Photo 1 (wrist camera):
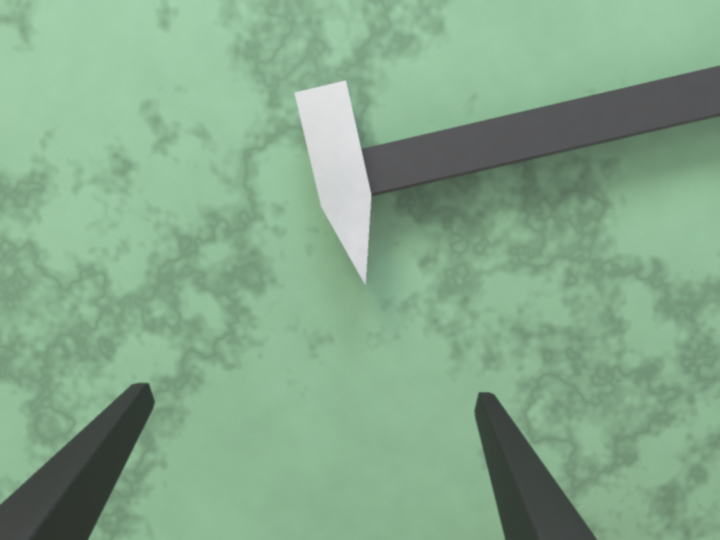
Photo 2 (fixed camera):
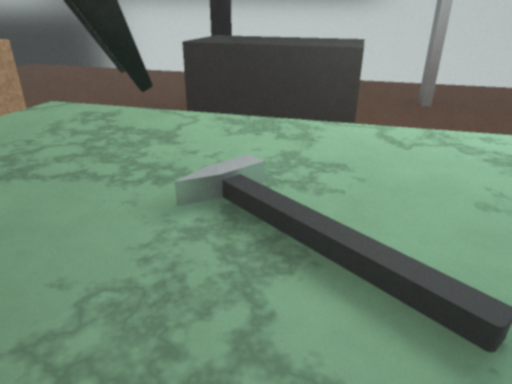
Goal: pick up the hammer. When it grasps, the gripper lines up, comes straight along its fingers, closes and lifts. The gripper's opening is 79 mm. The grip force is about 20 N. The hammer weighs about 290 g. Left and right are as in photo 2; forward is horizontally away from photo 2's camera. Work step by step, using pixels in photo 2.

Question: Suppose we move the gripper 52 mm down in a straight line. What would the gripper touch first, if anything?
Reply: Path of the gripper's tip: (135, 79) to (144, 149)
Height above the table: 100 mm to 47 mm
Nothing is in the way.
Answer: Nothing
